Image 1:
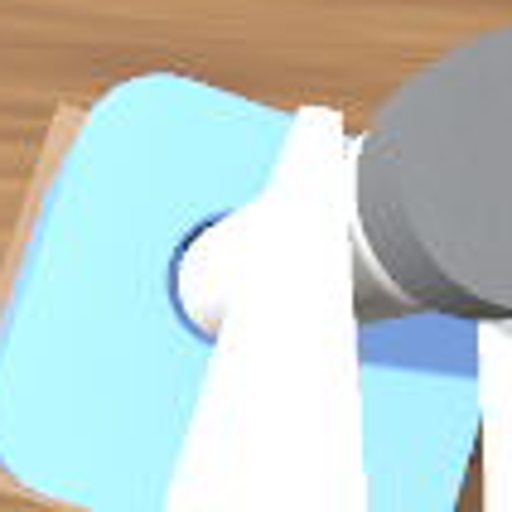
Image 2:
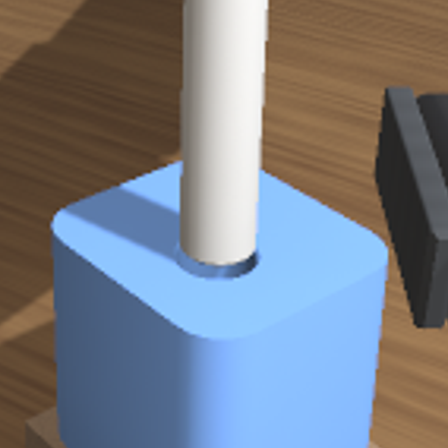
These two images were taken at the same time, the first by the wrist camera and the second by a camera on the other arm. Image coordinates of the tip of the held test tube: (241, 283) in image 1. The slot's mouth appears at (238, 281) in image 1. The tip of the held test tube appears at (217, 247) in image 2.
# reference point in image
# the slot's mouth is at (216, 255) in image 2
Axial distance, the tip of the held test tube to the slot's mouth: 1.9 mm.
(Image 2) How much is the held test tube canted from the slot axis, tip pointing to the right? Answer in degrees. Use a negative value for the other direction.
0.1
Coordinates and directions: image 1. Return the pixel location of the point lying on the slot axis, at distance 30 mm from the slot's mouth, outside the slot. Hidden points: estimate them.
(284, 262)
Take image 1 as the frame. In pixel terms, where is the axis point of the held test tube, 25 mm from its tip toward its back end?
(279, 268)
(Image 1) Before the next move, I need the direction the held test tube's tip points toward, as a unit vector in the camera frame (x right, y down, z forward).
[-0.23, 0.10, 0.97]
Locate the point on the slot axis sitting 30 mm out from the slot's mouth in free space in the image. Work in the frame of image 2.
(220, 135)
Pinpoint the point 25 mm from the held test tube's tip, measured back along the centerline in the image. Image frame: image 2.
(220, 147)
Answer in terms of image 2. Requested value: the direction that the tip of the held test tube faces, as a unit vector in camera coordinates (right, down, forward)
[0.00, 0.90, 0.43]
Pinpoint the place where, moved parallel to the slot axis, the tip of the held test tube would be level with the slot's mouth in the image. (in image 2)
(217, 254)
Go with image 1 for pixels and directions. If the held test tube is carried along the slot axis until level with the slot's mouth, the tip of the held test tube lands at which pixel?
(238, 284)
